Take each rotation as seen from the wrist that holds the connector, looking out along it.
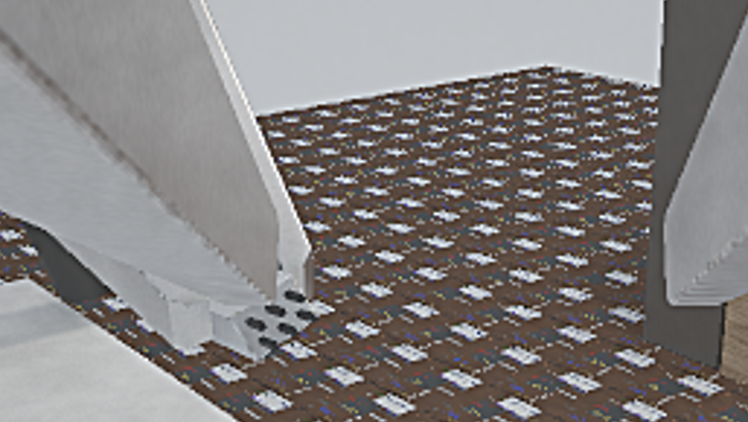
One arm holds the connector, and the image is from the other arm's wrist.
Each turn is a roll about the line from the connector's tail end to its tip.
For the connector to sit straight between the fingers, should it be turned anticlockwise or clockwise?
anticlockwise
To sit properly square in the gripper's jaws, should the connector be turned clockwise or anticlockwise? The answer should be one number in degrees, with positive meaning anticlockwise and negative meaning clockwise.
15
